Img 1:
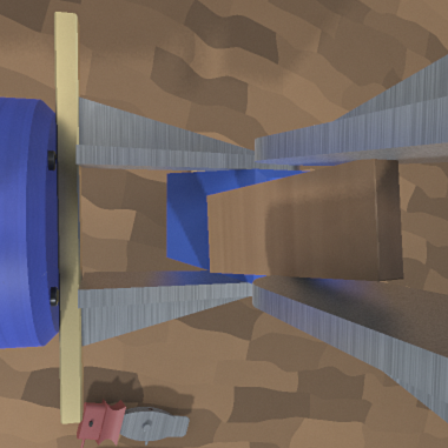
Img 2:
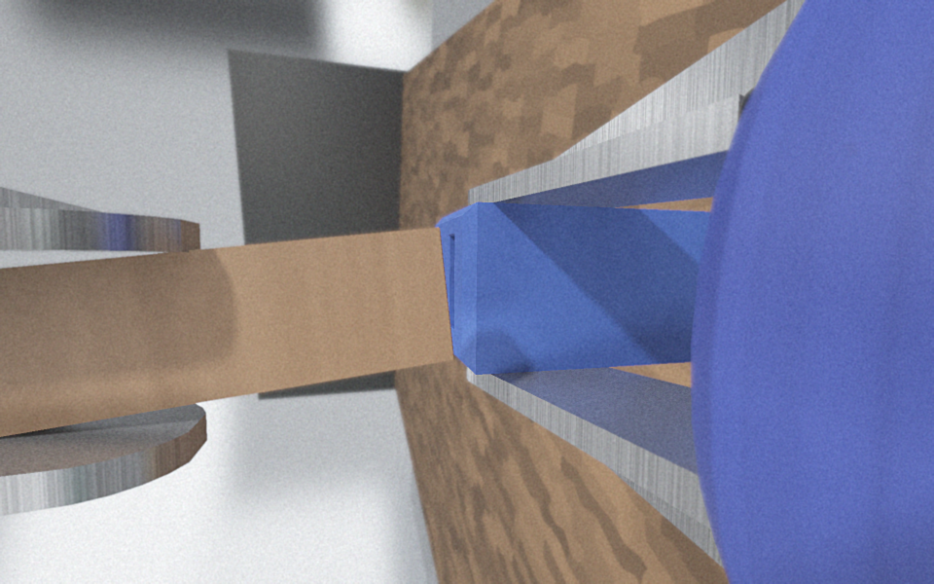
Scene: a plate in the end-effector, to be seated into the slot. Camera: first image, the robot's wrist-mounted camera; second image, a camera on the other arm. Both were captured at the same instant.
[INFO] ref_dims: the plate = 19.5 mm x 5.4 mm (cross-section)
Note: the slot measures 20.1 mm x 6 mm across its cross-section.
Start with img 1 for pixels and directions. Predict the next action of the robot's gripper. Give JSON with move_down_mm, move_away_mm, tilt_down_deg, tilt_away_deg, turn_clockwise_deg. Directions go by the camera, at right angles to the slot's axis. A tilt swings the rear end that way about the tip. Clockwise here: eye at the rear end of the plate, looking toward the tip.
{"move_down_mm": -4.1, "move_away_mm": 28.6, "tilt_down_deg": 7, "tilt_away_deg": 1, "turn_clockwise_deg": 0}

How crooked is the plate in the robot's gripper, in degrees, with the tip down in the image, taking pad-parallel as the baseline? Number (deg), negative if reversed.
7
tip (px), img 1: [217, 233]
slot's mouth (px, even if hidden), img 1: [294, 229]
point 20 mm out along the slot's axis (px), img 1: [337, 235]
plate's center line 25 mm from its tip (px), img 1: [268, 229]
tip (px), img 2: [443, 292]
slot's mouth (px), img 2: [451, 281]
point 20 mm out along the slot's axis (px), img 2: [356, 282]
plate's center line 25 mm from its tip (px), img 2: [266, 316]
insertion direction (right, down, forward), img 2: [0.97, -0.01, 0.25]
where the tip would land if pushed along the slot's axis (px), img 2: [490, 292]
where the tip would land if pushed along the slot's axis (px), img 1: [205, 231]

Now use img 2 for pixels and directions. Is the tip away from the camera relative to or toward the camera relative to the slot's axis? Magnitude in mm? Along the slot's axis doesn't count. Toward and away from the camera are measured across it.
toward, 28.8 mm
